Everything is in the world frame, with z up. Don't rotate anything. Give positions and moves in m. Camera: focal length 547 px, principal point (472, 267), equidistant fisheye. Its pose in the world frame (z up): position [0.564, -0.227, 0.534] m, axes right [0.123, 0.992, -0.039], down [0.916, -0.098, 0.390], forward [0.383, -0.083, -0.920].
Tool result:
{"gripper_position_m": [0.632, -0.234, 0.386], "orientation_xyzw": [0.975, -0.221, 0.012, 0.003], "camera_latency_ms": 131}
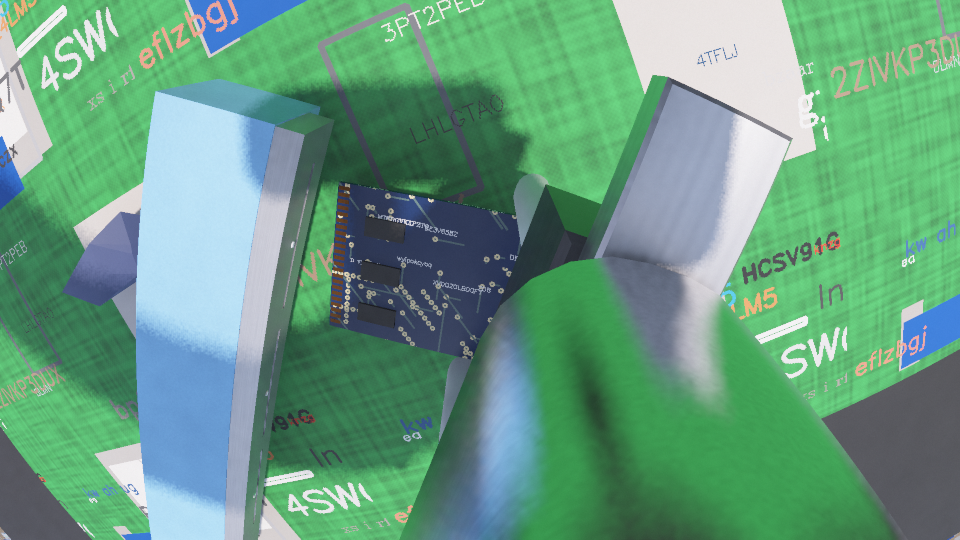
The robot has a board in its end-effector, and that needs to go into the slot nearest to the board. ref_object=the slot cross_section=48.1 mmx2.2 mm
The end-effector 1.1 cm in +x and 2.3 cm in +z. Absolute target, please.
[0.643, -0.234, 0.409]
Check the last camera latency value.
131 ms
